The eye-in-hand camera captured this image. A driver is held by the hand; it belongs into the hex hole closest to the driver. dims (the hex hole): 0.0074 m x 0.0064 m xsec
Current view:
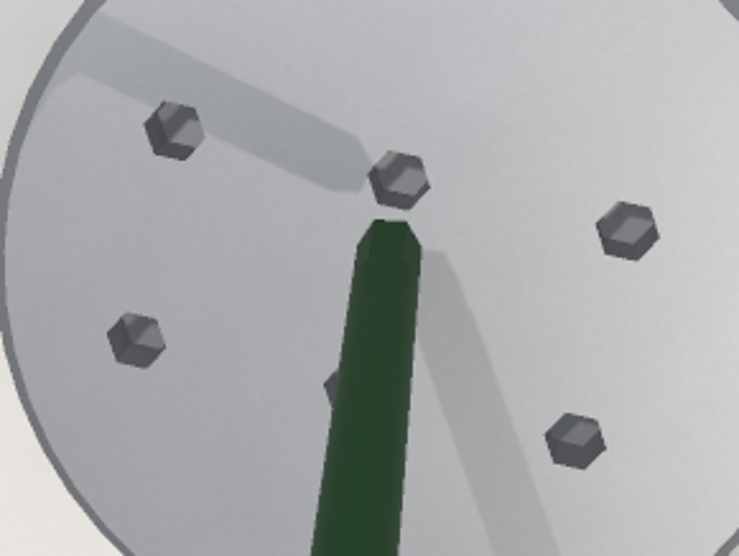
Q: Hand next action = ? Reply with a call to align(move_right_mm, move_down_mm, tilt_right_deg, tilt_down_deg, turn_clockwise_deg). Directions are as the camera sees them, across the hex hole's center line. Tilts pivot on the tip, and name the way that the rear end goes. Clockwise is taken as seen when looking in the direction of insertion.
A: align(-0.2, -3.8, -2, -11, 10)
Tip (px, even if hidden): x=389, y=244
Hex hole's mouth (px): x=398, y=180
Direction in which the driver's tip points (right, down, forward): [0.09, -0.41, 0.91]
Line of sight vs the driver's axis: 25 degrees
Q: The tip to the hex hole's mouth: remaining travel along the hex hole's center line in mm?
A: Hard to tell from nearly end-on: about 8 to 30 mm. A side view would help.
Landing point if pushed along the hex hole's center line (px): x=400, y=213
